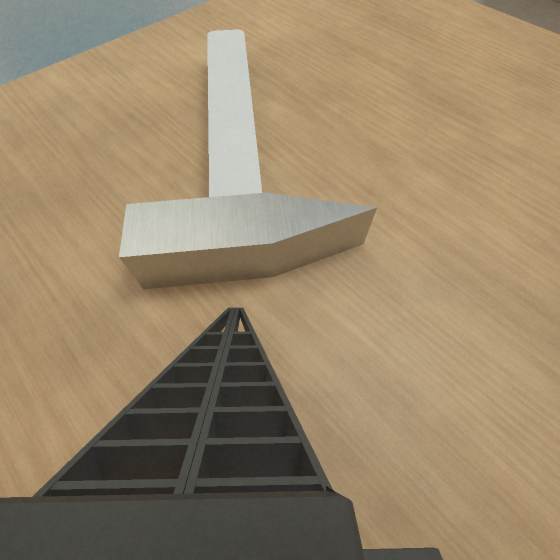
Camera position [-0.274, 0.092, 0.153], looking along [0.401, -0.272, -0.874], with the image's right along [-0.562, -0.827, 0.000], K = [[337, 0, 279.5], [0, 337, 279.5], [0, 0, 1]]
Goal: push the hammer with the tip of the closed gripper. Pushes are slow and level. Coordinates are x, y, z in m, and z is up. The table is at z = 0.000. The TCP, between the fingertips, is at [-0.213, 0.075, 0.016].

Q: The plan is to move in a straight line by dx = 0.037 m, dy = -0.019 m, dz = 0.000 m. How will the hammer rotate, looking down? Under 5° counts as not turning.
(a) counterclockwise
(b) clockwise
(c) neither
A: c
